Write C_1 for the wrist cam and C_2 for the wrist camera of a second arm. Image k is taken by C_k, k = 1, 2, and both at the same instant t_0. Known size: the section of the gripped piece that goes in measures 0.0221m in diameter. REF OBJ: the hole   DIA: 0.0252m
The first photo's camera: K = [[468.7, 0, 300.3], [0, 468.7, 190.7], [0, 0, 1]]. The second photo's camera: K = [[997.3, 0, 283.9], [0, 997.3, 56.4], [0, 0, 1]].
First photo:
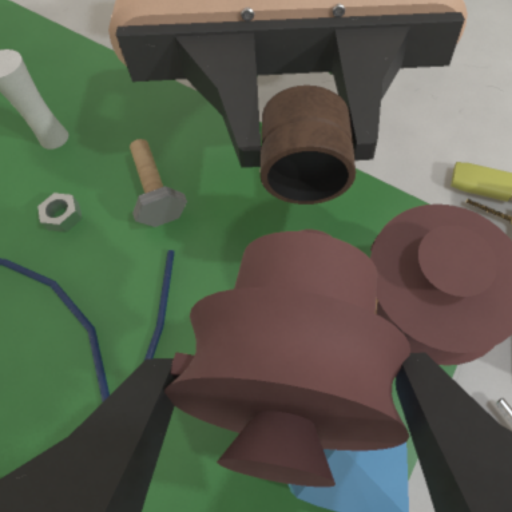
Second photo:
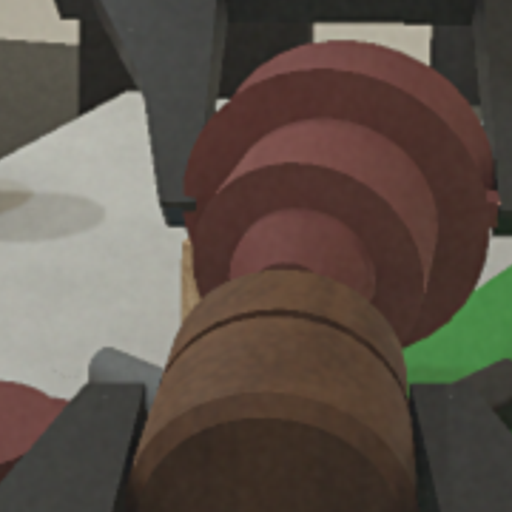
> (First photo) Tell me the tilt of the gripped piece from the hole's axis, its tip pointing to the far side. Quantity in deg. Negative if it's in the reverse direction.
2

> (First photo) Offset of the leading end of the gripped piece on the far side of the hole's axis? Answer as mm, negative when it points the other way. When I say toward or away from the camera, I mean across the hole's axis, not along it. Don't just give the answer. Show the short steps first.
The first photo: tip at (313, 242), hole at (308, 177)
The second photo: tip at (290, 302), hole at (287, 376)
Let g be the gap along the axis, d the offset away from the first photo's camera, and s the offset to the right in the first photo
s ≈ 0.8 mm
In the first photo it looks 18.5 mm out along the axis: 0.79 g + 0.62 d = 18.5
In the second photo it looks 10.4 mm out along the axis: 0.54 g - 0.84 d - 0.03 s = 10.4
Solving: g = 22.0 mm, d = 1.8 mm
=> 1.8
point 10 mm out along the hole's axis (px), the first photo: (309, 204)
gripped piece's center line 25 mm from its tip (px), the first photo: (300, 325)
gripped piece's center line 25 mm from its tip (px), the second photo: (326, 228)
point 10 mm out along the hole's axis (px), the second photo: (291, 334)
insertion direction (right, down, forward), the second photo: [-0.07, 0.26, -0.96]
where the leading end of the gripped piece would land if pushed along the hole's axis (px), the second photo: (280, 389)
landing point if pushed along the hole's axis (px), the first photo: (310, 181)
